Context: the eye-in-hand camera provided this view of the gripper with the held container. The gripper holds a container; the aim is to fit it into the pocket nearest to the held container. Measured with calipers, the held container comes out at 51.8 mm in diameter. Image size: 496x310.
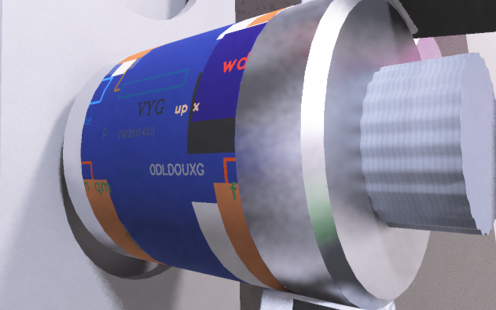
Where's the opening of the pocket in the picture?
(147, 179)
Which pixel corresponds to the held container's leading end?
(145, 155)
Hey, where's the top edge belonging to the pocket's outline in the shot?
(147, 83)
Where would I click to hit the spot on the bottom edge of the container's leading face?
(146, 247)
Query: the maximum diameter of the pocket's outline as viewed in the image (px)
196 px
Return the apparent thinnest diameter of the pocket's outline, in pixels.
147 px
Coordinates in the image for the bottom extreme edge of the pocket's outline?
(148, 278)
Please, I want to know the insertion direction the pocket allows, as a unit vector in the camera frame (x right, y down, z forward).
[-0.69, 0.04, 0.72]
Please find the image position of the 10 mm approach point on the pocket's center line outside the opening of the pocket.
(173, 180)
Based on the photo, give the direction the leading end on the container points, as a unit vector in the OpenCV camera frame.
[-0.69, 0.04, 0.72]
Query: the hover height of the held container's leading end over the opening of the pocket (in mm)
3.6 mm
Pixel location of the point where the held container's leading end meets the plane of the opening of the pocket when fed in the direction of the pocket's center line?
(136, 156)
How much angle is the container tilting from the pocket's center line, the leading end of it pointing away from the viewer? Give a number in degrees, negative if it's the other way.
0.2
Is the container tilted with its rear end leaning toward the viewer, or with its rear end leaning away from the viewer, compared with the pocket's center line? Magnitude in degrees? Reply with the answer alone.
toward, 0.2°
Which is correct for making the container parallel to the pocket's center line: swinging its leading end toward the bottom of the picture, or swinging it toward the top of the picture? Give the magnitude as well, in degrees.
0.0°
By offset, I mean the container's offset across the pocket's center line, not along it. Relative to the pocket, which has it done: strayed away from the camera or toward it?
toward
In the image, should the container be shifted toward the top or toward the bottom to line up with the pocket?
Toward the bottom
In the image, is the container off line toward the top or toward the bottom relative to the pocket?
Toward the top
